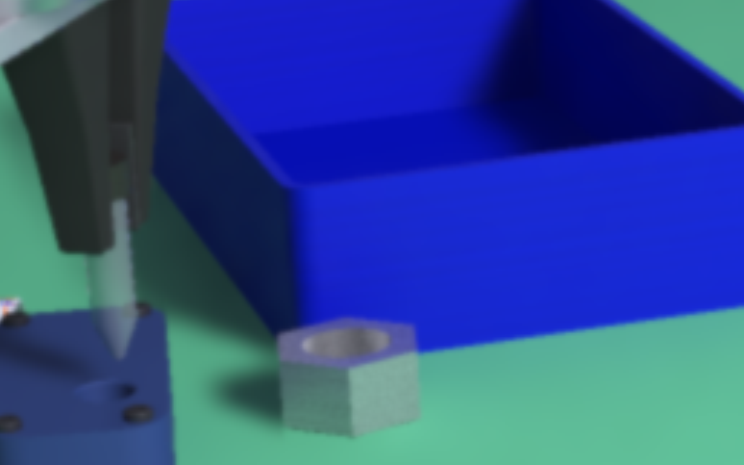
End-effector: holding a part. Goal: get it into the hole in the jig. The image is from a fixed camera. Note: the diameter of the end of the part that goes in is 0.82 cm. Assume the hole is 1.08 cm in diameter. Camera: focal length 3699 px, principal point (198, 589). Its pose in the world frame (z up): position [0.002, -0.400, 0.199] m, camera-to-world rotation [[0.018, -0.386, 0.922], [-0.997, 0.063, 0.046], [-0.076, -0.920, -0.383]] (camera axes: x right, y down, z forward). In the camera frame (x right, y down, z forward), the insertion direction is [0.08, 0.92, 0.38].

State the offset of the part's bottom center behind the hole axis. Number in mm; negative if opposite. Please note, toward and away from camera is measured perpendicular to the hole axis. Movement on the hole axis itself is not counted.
2.3

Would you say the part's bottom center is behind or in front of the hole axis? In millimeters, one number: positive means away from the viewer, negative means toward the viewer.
2.3

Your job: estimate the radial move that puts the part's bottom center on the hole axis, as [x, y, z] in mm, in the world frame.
[-2.4, 2.6, 0.0]

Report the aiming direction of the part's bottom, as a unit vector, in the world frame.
[0.04, -0.01, -1.00]

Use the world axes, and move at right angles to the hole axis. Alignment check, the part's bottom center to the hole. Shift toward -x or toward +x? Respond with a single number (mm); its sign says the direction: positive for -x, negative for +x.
2.4
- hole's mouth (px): (105, 391)
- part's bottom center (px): (117, 357)
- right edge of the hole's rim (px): (135, 388)
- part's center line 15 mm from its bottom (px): (110, 278)
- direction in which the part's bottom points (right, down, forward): [0.08, 0.91, 0.42]
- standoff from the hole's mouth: 5.5 mm
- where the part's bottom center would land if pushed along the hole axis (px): (120, 385)
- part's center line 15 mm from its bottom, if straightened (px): (110, 277)
